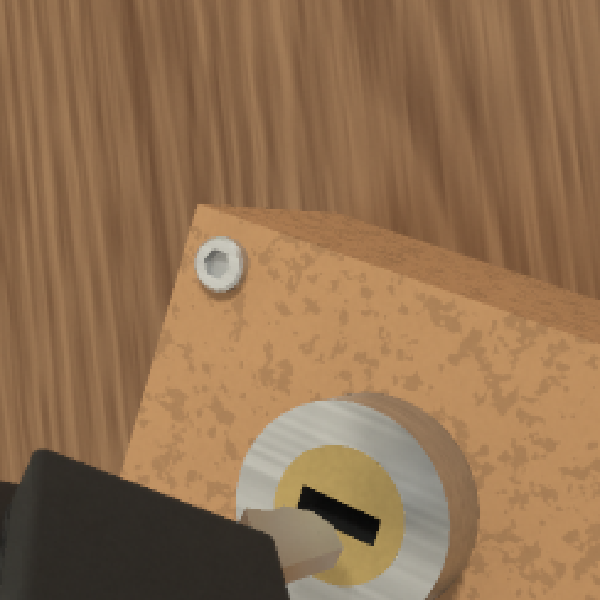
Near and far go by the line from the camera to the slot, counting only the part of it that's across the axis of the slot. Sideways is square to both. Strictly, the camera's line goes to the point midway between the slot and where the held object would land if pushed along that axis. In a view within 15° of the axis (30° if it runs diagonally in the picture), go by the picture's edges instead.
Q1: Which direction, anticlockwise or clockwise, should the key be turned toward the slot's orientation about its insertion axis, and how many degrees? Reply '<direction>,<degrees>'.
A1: anticlockwise,9
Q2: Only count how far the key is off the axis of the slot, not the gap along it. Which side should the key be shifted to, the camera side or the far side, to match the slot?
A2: The far side, 1.0 mm.
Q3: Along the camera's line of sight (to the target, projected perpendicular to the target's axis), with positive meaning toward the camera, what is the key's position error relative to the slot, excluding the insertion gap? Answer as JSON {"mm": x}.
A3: {"mm": 1.0}
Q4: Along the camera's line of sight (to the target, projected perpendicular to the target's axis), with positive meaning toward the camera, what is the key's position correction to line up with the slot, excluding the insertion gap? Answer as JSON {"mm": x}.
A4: {"mm": -1.0}
